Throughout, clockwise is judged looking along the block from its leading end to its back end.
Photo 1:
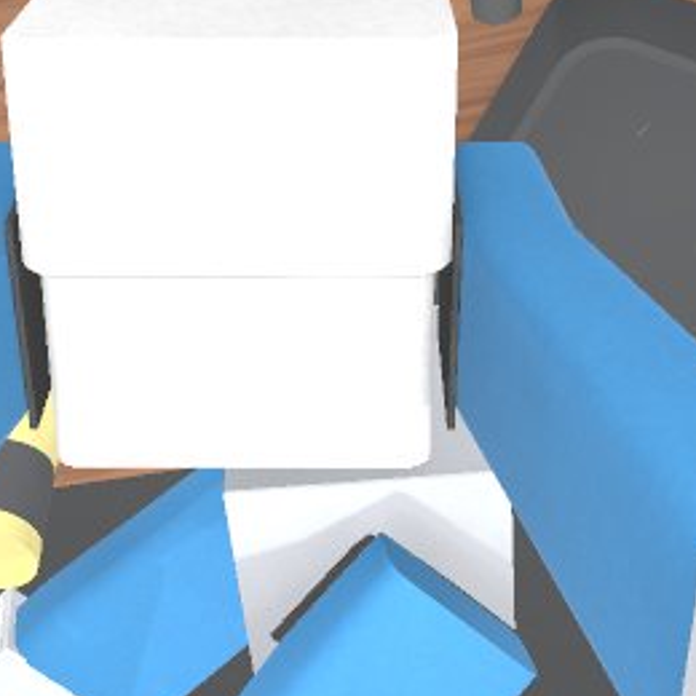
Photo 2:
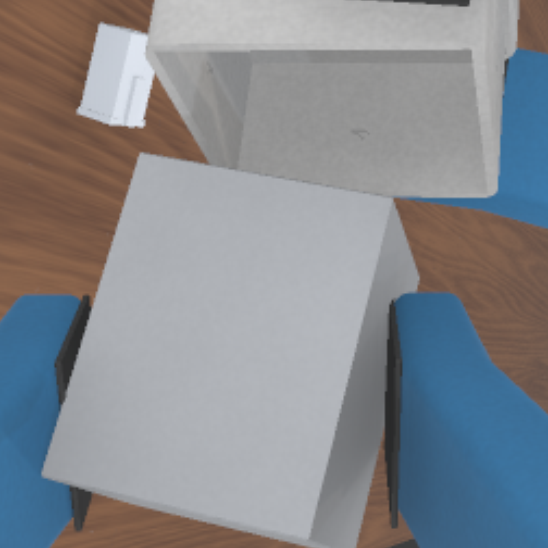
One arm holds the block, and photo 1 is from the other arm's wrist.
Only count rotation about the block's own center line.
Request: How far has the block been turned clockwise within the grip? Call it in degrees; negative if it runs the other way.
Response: 10
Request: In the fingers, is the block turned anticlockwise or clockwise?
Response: Clockwise
